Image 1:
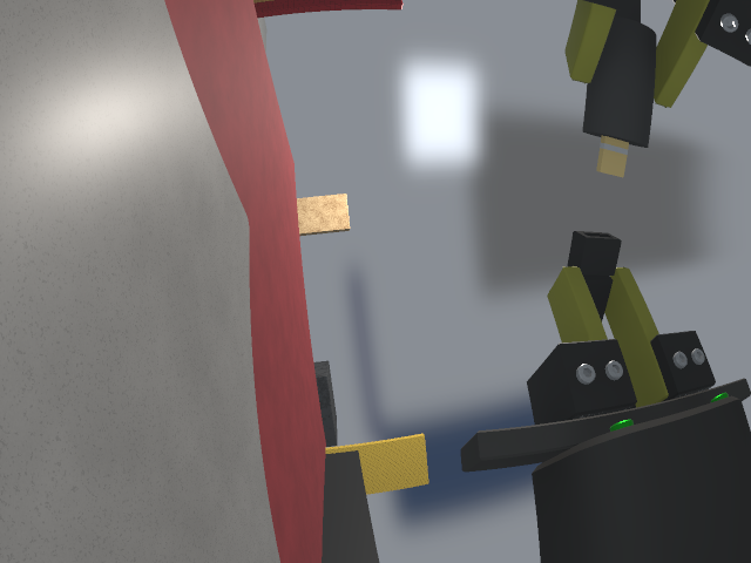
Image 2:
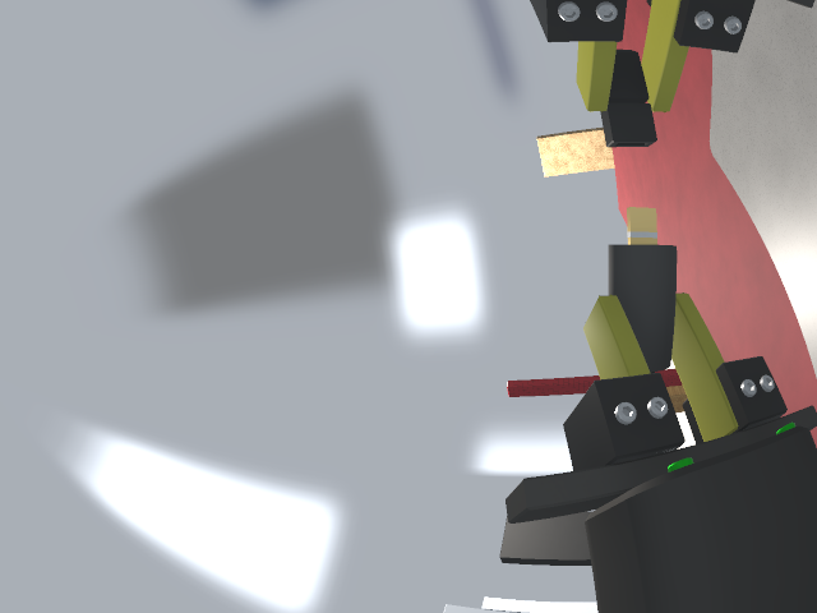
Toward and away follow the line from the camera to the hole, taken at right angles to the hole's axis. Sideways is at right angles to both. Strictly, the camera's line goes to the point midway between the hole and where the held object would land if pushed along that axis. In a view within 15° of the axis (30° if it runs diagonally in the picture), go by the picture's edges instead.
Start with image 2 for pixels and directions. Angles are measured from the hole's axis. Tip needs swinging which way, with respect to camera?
Toward the camera.

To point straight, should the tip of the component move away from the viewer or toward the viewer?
toward

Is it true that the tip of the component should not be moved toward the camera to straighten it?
No

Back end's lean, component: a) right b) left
b

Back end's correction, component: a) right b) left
a

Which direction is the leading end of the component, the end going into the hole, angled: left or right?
right

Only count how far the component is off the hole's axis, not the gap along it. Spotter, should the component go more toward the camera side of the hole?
No

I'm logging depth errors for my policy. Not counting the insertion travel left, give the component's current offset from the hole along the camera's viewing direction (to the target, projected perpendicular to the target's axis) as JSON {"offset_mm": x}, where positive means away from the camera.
{"offset_mm": -2}

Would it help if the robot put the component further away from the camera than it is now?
Yes
